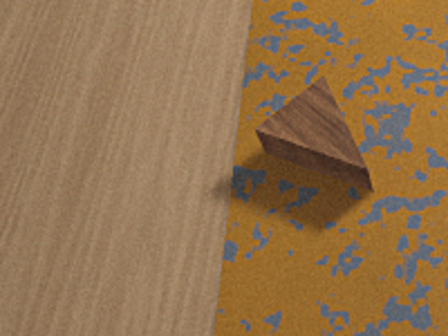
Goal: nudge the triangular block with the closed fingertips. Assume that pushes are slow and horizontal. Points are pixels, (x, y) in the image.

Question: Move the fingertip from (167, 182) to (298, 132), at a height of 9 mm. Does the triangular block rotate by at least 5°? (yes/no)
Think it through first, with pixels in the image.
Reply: In the image, it goes mostly right.
The center of mass is at (319, 135).
The push's line passes above the center of mass.
Pushing right, above the center of mass, turns it clockwise.
Answer: yes
